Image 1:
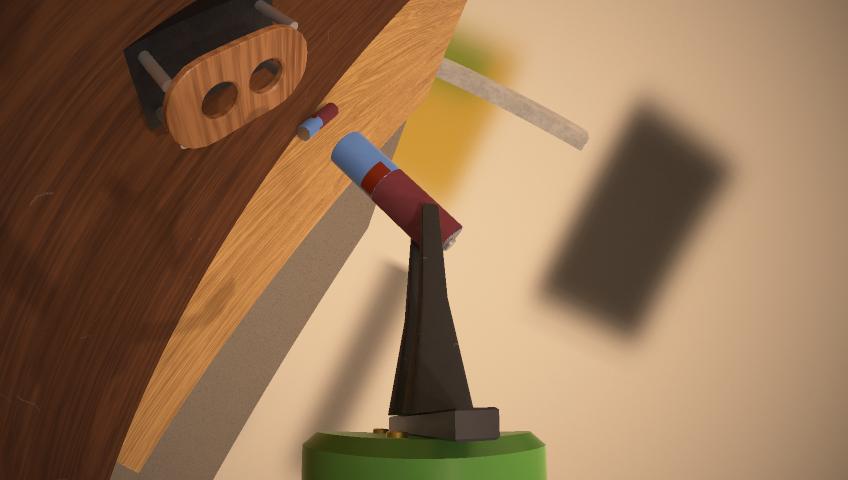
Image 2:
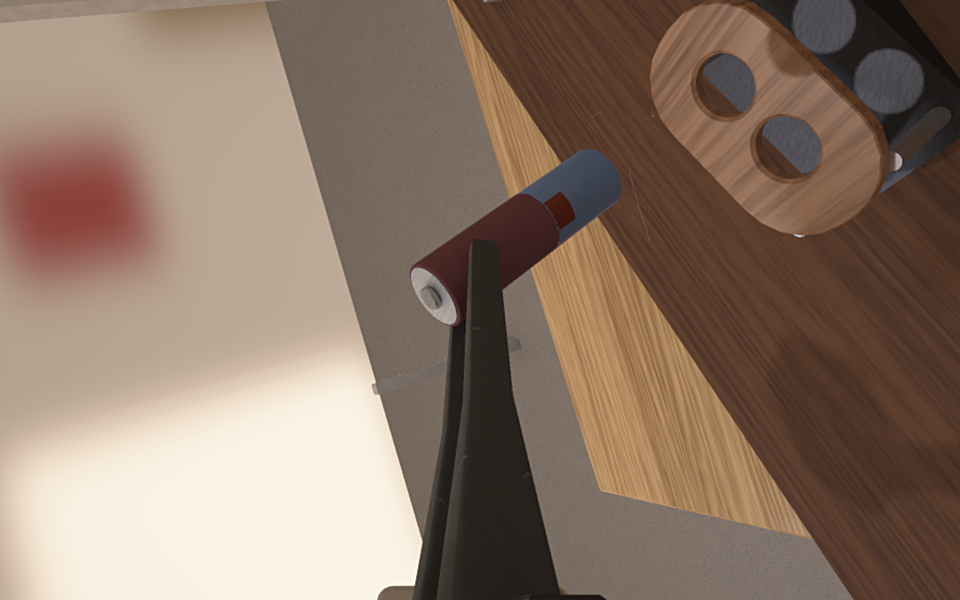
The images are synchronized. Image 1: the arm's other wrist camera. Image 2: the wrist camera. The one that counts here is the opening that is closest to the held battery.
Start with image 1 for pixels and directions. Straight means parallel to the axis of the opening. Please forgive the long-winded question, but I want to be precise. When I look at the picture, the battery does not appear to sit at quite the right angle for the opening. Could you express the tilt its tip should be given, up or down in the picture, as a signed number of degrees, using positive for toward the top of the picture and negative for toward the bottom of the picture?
-2°
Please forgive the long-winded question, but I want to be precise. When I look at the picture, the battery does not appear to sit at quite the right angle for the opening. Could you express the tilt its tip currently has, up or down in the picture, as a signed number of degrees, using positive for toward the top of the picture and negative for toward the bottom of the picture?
+2°
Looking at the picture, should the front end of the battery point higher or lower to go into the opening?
lower
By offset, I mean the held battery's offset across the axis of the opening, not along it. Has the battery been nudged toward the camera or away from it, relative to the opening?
Toward it
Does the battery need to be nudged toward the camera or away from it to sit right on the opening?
Away from it
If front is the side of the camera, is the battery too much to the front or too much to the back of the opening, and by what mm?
Too much to the front, 1.5 mm.
